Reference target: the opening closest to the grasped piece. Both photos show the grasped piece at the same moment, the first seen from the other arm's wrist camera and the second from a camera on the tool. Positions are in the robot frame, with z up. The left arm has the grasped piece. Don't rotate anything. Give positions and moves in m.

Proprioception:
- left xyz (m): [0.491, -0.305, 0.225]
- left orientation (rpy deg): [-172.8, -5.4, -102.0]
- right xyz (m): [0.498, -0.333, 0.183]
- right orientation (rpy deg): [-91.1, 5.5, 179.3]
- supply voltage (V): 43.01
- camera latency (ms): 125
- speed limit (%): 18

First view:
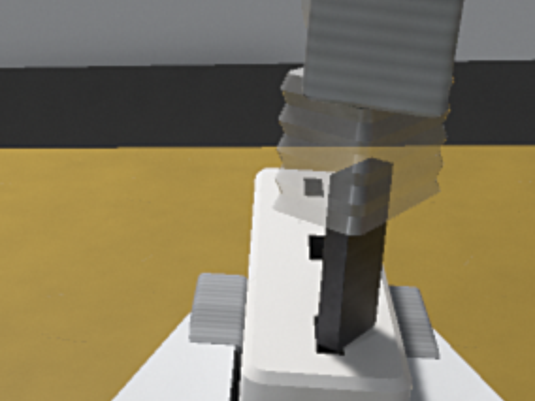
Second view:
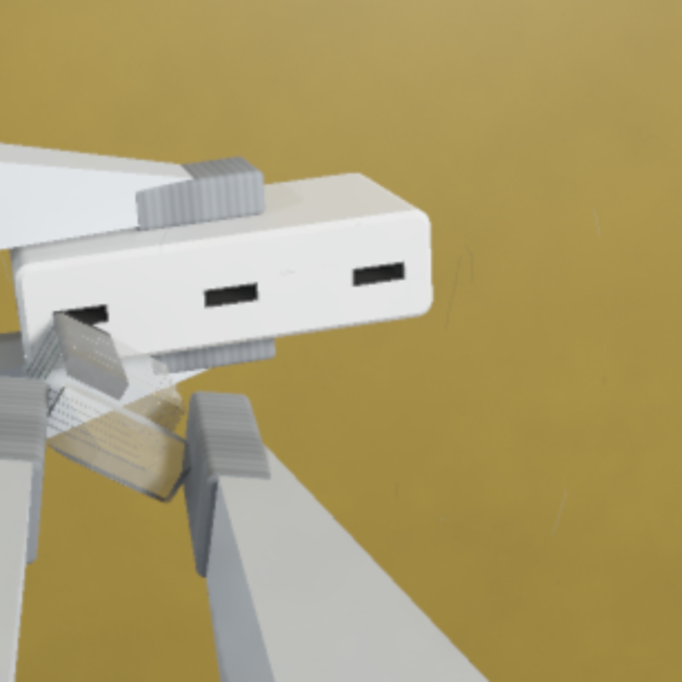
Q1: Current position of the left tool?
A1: [0.491, -0.305, 0.225]
